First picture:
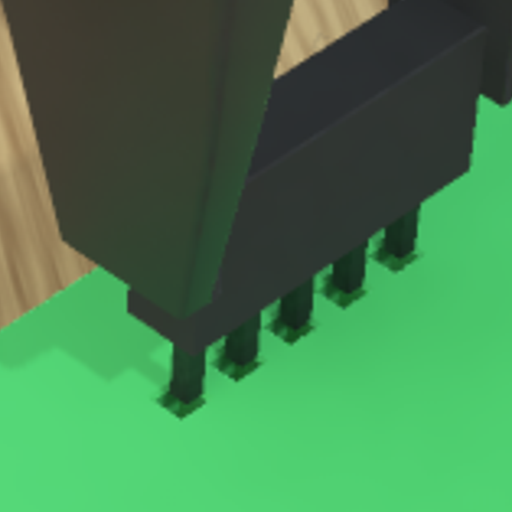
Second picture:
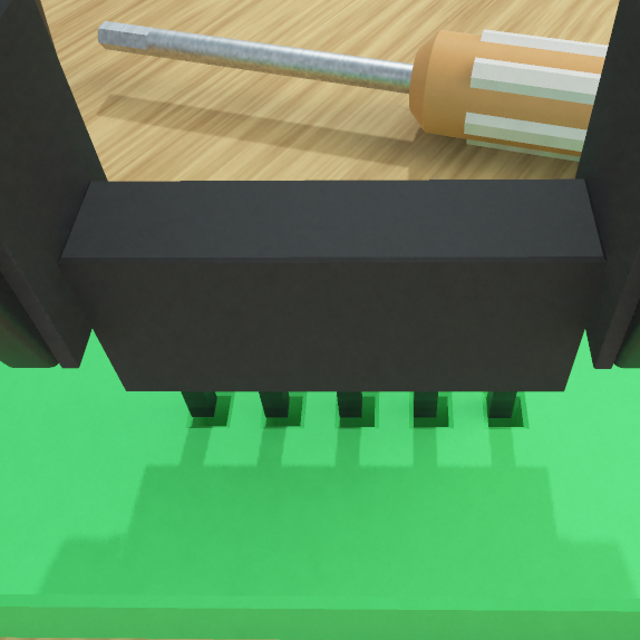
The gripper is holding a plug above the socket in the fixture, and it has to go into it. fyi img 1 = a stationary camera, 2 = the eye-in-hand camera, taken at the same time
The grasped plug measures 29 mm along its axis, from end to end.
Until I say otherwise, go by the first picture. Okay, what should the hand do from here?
It's lined up and straight, so push it straight in.
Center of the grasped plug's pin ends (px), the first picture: (294, 320)
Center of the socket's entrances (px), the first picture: (289, 323)
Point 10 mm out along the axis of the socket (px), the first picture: (296, 249)
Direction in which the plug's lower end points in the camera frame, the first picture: [-0.03, 0.70, 0.71]
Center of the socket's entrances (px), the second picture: (357, 409)
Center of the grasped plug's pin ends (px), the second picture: (351, 407)
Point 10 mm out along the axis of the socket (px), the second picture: (353, 357)
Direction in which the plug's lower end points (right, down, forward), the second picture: [0.02, 0.65, 0.76]
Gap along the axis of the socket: 0.2 mm
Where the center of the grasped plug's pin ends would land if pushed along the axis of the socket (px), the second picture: (351, 408)
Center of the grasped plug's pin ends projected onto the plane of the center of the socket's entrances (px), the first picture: (294, 321)

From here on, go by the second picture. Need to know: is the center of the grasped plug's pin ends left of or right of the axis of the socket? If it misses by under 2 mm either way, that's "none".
none

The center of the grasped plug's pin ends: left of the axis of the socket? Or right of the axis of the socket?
Left
